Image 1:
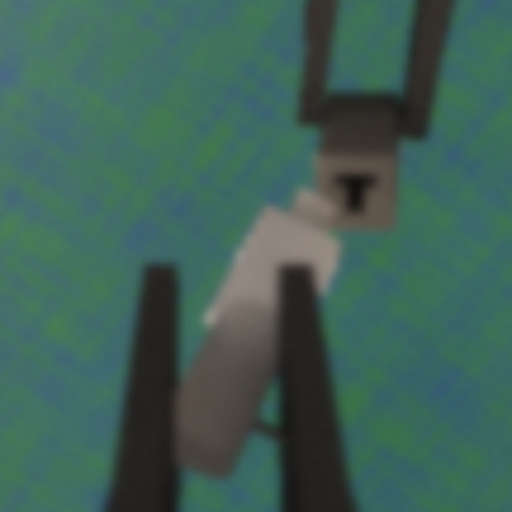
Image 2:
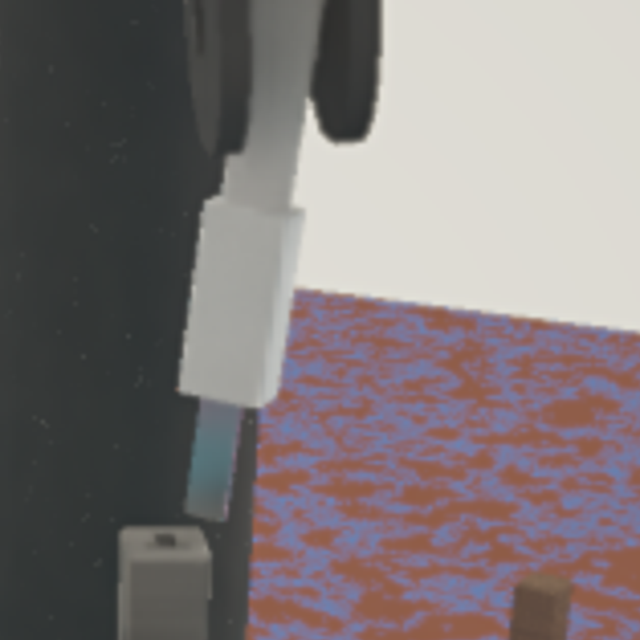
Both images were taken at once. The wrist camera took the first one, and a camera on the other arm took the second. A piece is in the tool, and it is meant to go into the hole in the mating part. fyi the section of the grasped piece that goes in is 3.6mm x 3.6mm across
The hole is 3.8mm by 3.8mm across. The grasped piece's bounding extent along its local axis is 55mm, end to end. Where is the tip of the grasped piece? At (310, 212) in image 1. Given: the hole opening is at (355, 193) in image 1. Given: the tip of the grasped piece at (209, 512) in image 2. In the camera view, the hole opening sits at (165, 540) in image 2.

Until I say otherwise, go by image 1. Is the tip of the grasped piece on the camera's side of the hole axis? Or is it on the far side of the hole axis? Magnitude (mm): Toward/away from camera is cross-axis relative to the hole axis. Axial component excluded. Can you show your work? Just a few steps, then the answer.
Image 1: tip at (310, 212), hole at (355, 193)
Image 2: tip at (209, 512), hole at (165, 540)
Let g be the gap along the axis, d the offset away from image 1's camera, and s the offset to the right in image 1
s ≈ -3.8 mm
In image 1 it looks 2.2 mm out along the axis: 0.3 g + 0.95 d + 0.03 s = 2.2
In image 2 it looks 2.6 mm out along the axis: 0.93 g + 0.36 d = 2.6
Solving: g = 2.1 mm, d = 1.8 mm
Final answer: 1.8 mm to the far side
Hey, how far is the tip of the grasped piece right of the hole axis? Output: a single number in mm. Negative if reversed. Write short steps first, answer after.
Tip at (310, 212), hole at (355, 193)
Gap along the axis ≈ 2.1 mm
Pushed straight in, it lands at (311, 205)
Its miss has a component of 42.0 px left
Scale that way ≈ 11.03 px/mm
Offset = 42.0 / 11.03 = 3.8 mm
Final answer: -3.8
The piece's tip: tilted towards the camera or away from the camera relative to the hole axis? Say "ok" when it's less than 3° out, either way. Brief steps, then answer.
Tip at (310, 212)
50 mm back along its center line: (207, 424)
If it were straight, that would be at (272, 430)
The difference has a component of 5.4 px away from the camera
At about 12.86 px/mm, that's 5.4 / 12.86 = 0.4 mm
Its tail end leans asin(0.4 / 50) = 0° that way
Final answer: ok
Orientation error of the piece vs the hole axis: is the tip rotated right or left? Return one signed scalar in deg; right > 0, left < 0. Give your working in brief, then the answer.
Tip at (310, 212)
50 mm back along its center line: (207, 424)
If it were straight, that would be at (272, 430)
The difference has a component of 65.2 px left
At about 14.23 px/mm, that's 65.2 / 14.23 = 4.6 mm
Its tail end leans asin(4.6 / 50) = 5° that way, so its tip points right
Final answer: 5
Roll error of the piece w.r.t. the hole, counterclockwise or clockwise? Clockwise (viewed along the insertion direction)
clockwise
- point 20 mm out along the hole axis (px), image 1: (347, 265)
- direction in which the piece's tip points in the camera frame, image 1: [0.27, -0.29, 0.92]
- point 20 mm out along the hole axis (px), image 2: (174, 320)
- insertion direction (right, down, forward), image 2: [0.00, 0.92, 0.38]
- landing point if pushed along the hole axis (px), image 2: (208, 535)
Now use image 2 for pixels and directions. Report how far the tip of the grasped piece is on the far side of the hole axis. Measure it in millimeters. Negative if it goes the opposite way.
1.8
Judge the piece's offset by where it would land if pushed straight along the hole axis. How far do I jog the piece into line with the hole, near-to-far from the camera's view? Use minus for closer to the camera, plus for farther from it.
-1.8 mm
